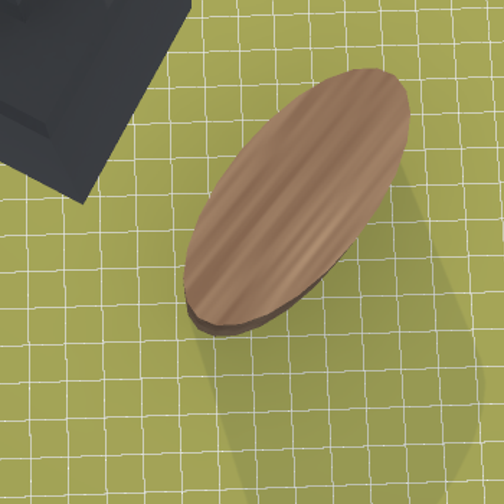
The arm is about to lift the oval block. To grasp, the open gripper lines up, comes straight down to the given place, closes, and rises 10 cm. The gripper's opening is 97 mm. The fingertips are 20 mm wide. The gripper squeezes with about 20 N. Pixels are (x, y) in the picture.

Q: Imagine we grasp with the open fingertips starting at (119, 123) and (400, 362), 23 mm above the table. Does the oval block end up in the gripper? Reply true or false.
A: true
